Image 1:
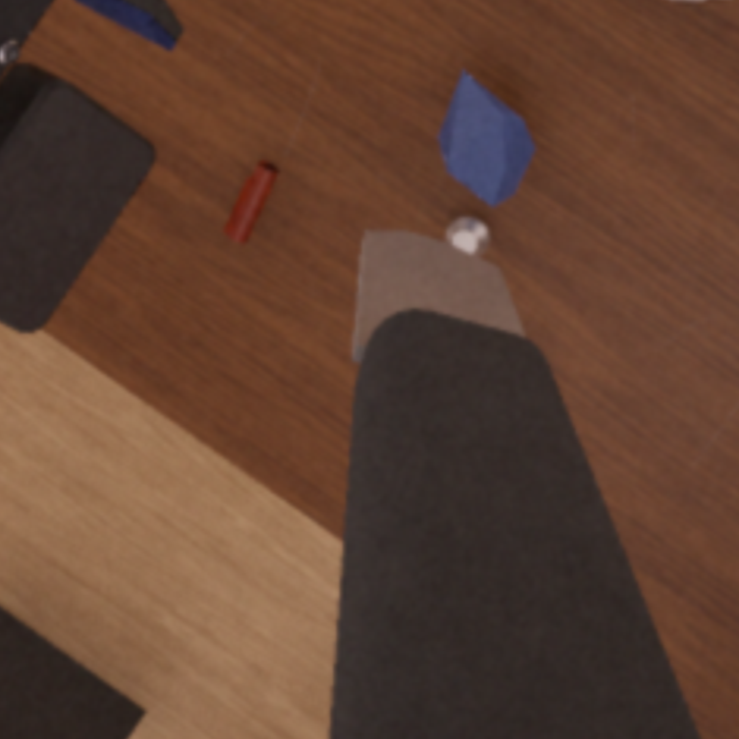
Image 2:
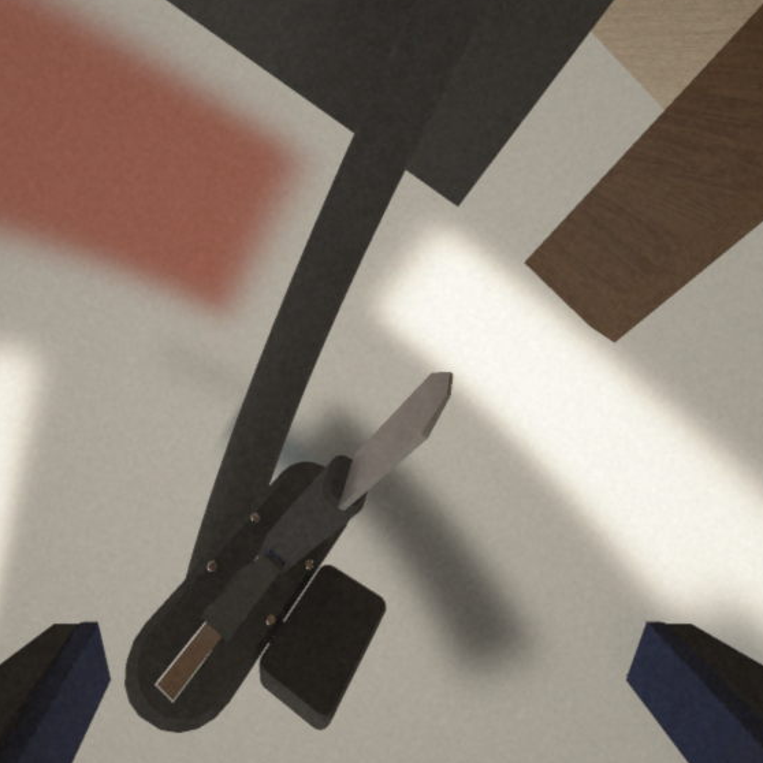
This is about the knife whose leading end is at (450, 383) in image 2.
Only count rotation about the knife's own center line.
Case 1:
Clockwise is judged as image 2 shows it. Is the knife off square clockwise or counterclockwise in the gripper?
counterclockwise

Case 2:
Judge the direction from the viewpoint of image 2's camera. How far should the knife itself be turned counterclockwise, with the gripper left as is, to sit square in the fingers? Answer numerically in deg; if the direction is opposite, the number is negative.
-16
